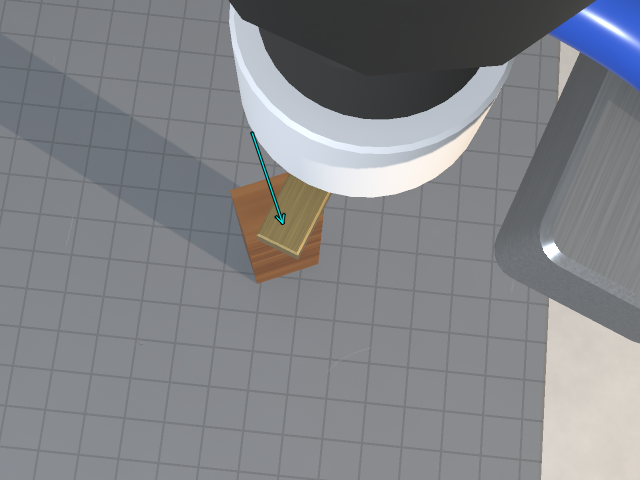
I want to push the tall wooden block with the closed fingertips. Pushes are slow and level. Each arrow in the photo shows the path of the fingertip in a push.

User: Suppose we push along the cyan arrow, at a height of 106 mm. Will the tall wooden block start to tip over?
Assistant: Yes.
